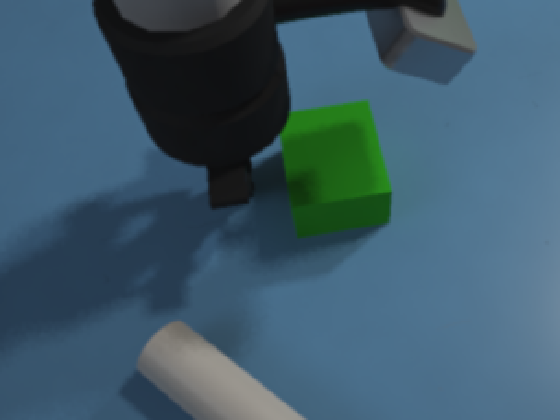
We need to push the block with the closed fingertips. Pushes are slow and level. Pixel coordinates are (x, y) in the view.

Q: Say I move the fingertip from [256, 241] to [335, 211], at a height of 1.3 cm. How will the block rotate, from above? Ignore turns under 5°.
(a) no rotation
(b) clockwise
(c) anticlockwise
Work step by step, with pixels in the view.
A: In the view, it goes mostly right.
The center of mass is at [333, 168].
The push's line passes below the center of mass.
Pushing right, below the center of mass, turns it counterclockwise.
Answer: c
